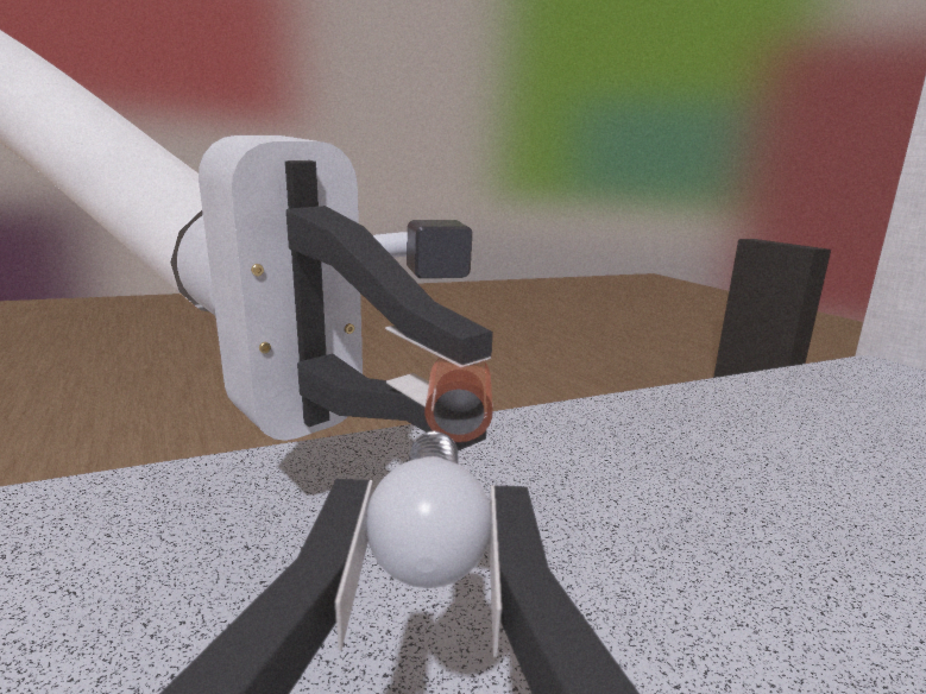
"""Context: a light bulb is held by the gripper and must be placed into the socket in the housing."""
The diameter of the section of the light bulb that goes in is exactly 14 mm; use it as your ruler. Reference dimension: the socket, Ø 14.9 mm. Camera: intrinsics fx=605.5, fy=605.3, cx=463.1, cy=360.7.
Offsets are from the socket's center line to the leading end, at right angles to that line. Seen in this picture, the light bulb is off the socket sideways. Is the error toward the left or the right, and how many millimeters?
Toward the left, 6.2 mm
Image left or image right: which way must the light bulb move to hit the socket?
Image right
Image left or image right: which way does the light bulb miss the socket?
Image left
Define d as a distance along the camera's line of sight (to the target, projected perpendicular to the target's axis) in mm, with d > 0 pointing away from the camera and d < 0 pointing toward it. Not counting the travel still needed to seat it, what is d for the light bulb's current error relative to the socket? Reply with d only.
9.9
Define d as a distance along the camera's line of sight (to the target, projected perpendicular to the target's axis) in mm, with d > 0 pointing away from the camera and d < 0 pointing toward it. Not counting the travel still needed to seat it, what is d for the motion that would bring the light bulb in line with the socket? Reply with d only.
-9.9
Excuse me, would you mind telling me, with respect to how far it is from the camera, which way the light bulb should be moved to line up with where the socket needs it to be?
Nearer the camera
